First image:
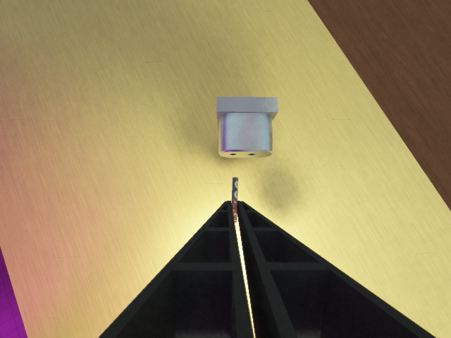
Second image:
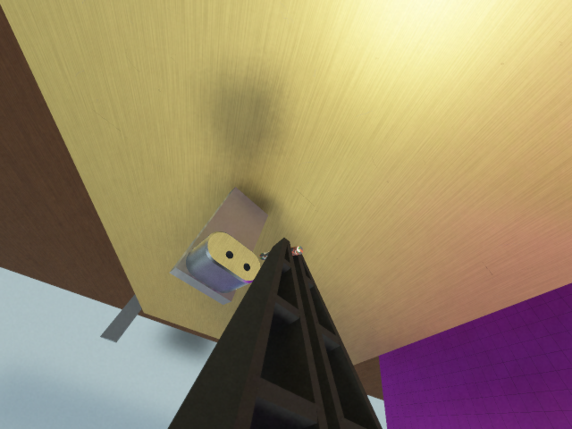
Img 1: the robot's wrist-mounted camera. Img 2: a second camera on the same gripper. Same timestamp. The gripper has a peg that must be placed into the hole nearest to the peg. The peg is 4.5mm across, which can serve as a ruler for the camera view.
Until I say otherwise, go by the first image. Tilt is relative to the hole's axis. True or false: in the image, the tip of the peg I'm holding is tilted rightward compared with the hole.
True
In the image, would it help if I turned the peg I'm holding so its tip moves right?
No
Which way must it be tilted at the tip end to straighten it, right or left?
left
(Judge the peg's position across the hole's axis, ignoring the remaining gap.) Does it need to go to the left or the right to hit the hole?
left
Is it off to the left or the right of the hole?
right
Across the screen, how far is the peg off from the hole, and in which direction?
1.7 mm to the right
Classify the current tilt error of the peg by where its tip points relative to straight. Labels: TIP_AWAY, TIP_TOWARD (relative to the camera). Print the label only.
TIP_AWAY
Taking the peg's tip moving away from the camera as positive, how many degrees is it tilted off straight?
14.4°
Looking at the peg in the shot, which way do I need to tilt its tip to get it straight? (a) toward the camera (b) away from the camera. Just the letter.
a
